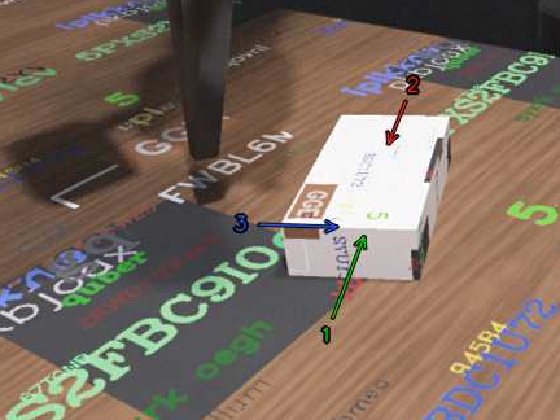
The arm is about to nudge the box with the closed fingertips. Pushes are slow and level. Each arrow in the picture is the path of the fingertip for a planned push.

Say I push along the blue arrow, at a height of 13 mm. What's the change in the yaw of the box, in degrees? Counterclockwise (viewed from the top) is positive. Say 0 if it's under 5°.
21
